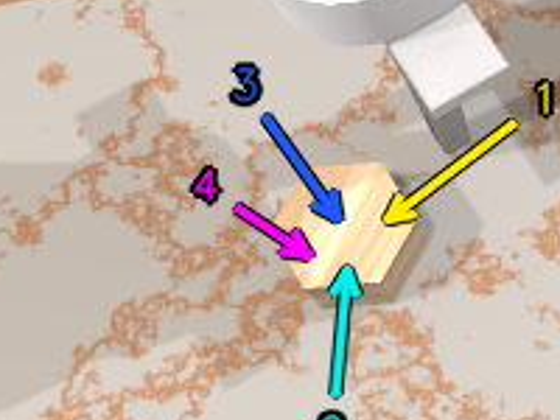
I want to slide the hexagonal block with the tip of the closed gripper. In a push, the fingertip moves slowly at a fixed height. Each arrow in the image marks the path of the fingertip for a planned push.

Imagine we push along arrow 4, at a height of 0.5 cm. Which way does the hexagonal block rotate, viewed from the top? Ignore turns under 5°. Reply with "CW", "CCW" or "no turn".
CCW

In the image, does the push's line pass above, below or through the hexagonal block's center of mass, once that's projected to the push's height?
Below it

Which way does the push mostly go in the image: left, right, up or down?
right

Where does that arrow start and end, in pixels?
From (238, 208) to (308, 254)
